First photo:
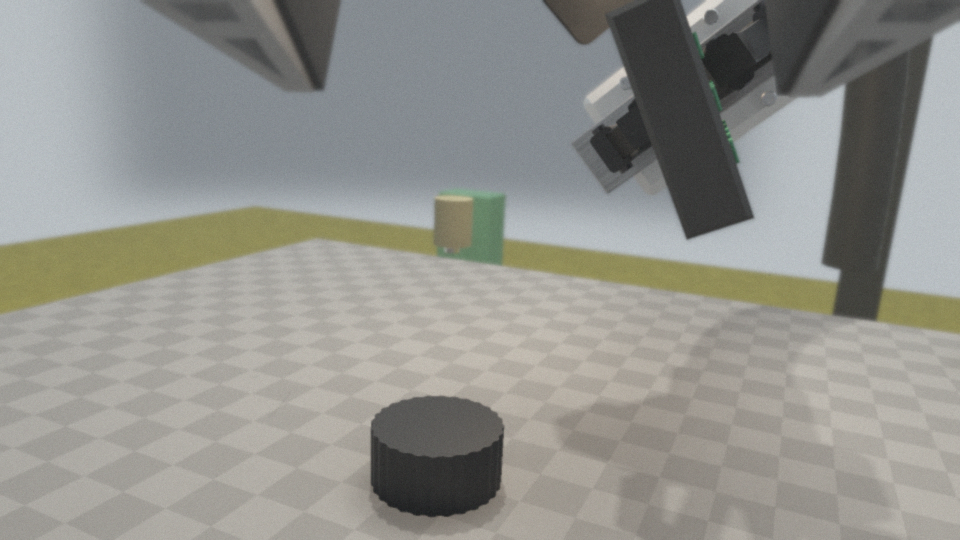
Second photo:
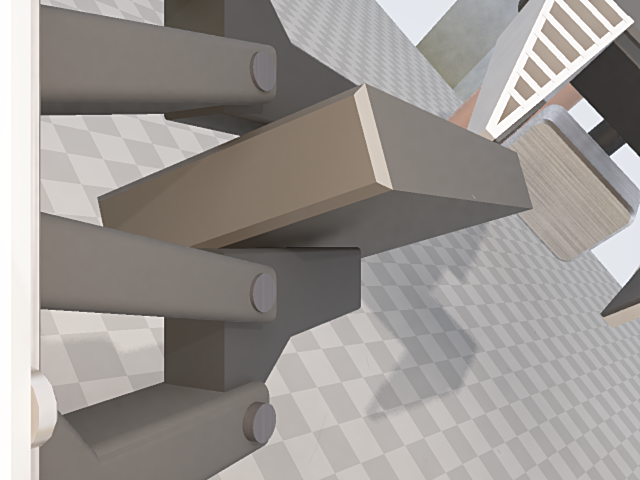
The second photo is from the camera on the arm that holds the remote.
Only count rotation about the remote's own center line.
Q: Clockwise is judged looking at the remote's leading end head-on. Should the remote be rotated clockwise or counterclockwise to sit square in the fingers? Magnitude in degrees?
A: 15 deg counterclockwise
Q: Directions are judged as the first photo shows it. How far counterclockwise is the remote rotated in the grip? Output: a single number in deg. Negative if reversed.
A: -15
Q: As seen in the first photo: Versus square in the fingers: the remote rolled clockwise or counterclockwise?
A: Clockwise
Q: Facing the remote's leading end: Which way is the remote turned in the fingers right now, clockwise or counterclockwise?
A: Clockwise
